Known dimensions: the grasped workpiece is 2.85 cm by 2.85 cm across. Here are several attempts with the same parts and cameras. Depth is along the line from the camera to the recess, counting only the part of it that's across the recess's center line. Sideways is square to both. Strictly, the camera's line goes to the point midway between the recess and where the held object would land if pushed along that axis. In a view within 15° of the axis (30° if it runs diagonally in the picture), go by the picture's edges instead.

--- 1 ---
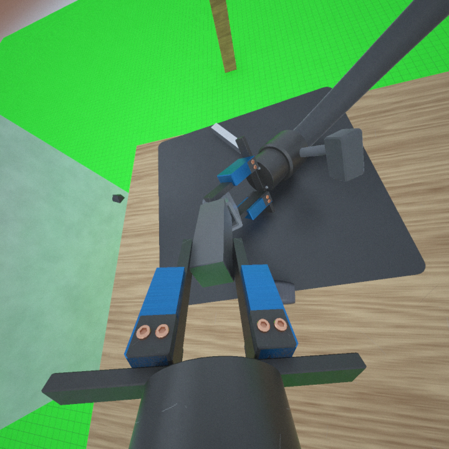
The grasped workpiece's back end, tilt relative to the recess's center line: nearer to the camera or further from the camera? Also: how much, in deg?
8° further

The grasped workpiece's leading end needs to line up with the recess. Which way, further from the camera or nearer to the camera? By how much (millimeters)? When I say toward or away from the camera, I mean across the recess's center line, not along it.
19.2 mm further
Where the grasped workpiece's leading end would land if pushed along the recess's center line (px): (216, 207)
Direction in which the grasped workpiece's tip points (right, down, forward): [0.01, -0.63, 0.78]

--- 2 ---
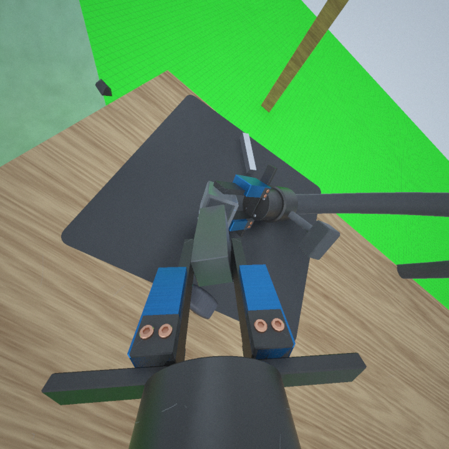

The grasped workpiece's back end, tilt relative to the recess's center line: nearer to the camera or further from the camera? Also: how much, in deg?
1° further

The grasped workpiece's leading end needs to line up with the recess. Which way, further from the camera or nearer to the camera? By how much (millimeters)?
1.2 mm nearer
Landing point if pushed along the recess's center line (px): (214, 214)
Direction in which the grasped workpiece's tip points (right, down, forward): [-0.03, -0.52, 0.85]

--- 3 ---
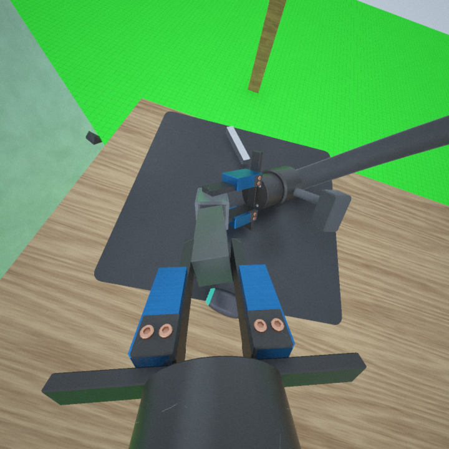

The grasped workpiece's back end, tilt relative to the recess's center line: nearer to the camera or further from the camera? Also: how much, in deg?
0°

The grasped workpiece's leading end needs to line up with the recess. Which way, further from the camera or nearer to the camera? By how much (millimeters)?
2.7 mm further
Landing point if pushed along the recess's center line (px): (212, 214)
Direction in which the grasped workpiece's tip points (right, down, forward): [-0.07, -0.51, 0.86]

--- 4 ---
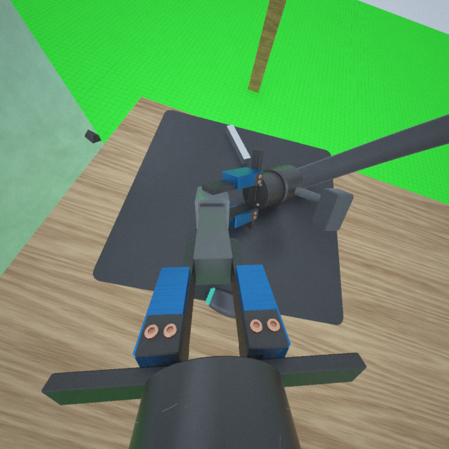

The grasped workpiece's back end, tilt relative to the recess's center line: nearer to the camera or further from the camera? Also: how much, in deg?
0°

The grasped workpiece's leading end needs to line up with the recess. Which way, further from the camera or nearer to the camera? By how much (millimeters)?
0.0 mm
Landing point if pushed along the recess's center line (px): (212, 215)
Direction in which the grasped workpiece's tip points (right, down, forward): [-0.07, -0.51, 0.86]

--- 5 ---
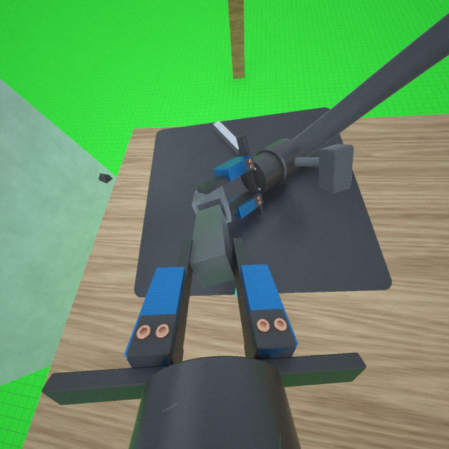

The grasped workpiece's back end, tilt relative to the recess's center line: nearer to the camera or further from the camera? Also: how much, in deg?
0°

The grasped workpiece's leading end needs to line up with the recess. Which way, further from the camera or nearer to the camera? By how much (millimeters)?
0.2 mm further
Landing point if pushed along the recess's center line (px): (212, 212)
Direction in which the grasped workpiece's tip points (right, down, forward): [-0.07, -0.50, 0.86]

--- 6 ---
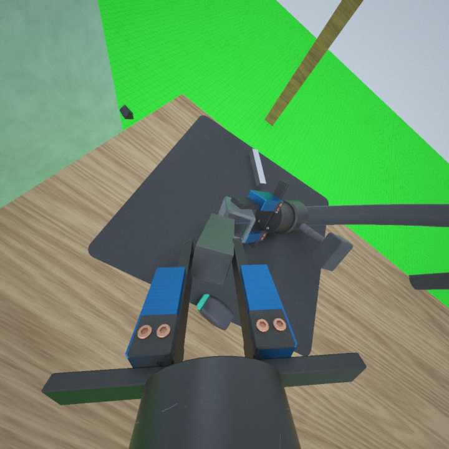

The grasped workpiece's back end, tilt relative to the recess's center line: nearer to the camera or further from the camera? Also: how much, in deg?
10° nearer

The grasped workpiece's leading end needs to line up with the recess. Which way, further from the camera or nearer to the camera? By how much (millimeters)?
8.7 mm further
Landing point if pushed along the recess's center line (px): (220, 223)
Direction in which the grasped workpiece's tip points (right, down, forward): [0.06, -0.32, 0.94]

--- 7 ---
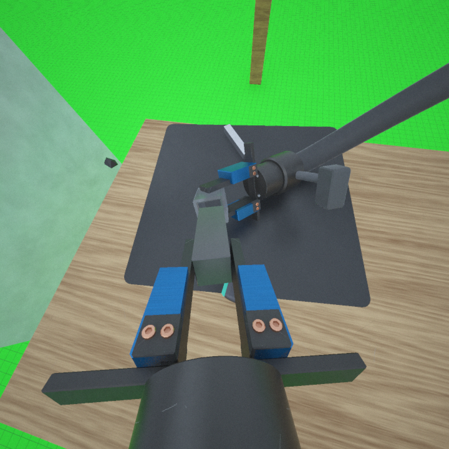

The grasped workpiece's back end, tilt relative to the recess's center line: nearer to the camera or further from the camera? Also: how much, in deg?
0°

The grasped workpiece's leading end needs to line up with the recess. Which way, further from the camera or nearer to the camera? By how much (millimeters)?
4.4 mm further
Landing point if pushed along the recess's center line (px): (213, 209)
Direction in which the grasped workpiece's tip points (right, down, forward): [-0.07, -0.51, 0.86]

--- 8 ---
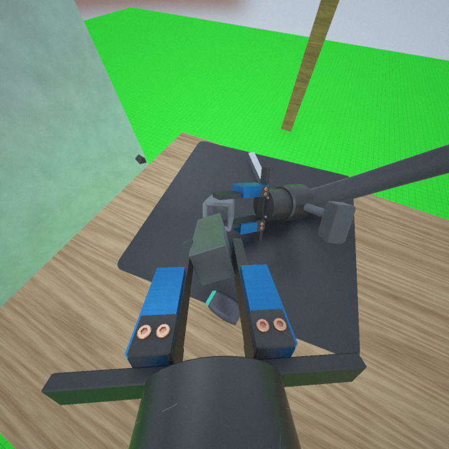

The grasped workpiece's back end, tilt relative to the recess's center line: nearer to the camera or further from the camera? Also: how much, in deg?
7° nearer

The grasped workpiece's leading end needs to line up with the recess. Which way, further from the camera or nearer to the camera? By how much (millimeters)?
1.9 mm nearer
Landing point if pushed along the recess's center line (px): (216, 218)
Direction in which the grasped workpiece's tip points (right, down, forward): [-0.07, -0.33, 0.94]
